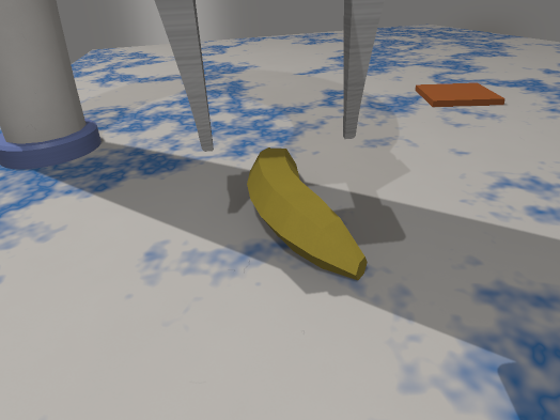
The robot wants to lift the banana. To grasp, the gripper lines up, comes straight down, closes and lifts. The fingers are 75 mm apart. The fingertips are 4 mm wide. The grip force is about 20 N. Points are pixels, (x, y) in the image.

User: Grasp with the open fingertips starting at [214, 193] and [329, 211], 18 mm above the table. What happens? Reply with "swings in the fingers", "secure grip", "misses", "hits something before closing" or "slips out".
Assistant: hits something before closing
